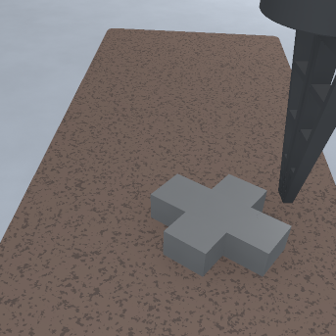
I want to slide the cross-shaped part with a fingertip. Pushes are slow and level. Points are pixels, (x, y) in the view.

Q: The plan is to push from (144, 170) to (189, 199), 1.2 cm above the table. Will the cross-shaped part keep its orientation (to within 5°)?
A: Yes
